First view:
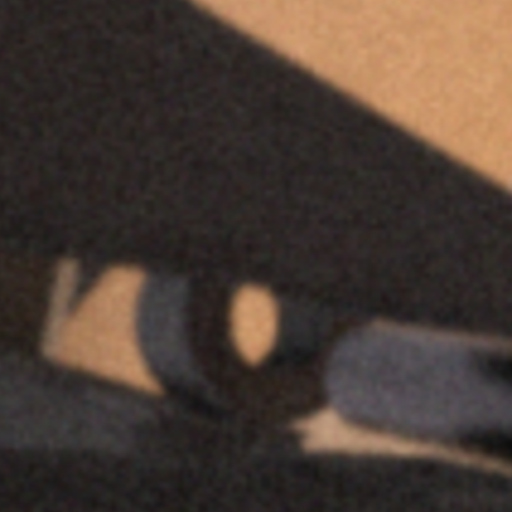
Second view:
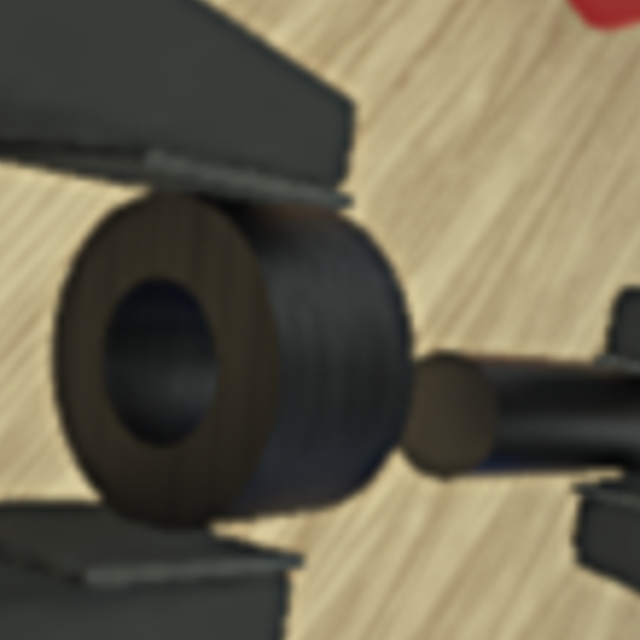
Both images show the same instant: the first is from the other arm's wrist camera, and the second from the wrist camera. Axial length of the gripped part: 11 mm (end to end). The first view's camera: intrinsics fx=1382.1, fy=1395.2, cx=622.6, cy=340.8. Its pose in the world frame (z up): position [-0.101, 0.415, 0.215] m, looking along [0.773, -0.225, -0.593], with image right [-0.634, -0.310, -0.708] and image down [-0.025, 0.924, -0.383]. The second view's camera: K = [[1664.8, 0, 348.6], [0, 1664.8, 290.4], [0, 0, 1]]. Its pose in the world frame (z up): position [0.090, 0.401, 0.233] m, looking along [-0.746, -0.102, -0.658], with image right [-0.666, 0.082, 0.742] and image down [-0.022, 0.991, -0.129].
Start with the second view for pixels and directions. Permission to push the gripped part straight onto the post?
No. Tilt the gripped part's rear end 3° up in the image and 4° closer to the camera, pivoting on its leading end. Move the gripped part 3.5 mm down in the image and 0.6 mm farther from the camera. Then push it straight on.
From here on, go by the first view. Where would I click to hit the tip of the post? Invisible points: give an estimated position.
x=375, y=378
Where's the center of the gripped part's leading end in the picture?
x=282, y=320
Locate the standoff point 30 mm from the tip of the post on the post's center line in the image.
x=210, y=346
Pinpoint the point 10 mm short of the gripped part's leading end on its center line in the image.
x=236, y=320
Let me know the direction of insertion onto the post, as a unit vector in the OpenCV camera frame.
[0.67, 0.08, -0.73]
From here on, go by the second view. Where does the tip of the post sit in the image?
x=442, y=415
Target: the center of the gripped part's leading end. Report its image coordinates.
x=298, y=356
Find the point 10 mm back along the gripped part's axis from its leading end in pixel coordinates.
x=177, y=361
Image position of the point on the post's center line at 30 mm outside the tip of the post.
x=130, y=411
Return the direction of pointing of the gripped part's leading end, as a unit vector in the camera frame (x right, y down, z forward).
[0.66, 0.00, 0.75]
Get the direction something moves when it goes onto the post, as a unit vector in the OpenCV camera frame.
[0.61, 0.07, 0.79]
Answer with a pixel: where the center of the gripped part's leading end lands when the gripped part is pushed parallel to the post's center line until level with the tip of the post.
x=451, y=364
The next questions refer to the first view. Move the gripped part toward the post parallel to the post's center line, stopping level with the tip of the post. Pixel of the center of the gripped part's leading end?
x=380, y=335
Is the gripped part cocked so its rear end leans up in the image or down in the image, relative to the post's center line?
down
